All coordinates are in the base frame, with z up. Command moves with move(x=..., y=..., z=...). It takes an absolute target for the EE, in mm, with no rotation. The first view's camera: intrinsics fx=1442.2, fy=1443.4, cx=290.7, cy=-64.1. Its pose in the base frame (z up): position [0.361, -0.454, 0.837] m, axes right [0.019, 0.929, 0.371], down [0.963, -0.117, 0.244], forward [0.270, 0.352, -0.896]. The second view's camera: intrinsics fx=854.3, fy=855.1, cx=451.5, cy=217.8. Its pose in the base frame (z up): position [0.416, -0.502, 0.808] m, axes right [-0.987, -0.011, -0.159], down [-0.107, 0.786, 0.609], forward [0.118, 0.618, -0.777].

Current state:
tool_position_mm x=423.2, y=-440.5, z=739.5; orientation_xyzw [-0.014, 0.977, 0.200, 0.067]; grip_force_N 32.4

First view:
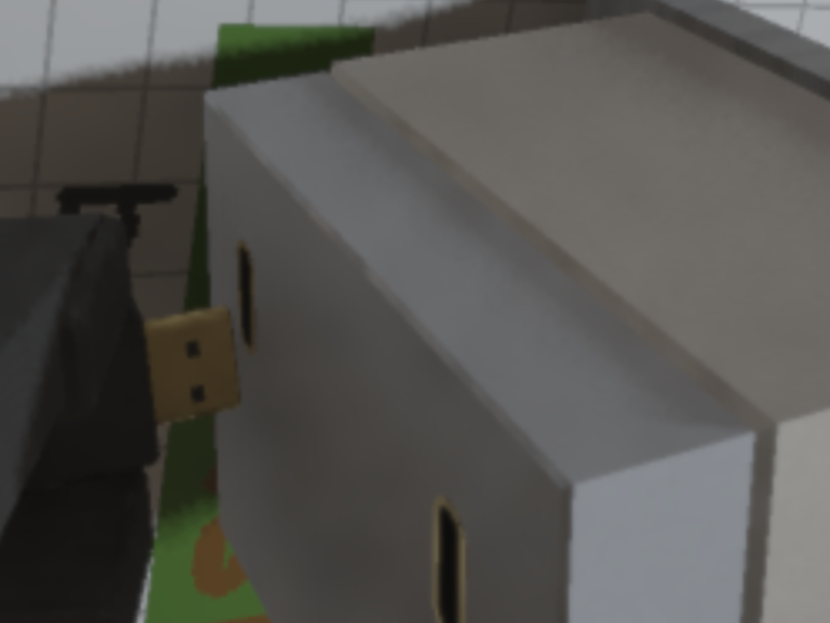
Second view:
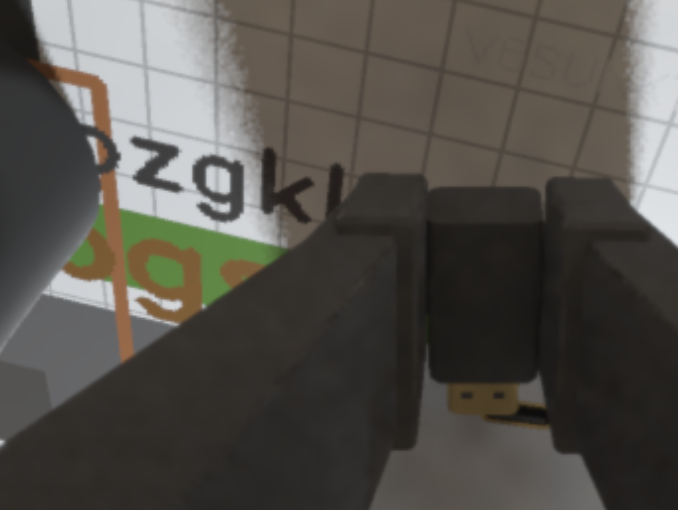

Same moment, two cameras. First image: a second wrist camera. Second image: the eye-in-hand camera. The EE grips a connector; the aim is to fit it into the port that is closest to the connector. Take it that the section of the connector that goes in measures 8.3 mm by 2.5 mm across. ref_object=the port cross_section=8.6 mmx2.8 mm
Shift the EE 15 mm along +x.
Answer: move(x=438.2, y=-440.5, z=739.5)
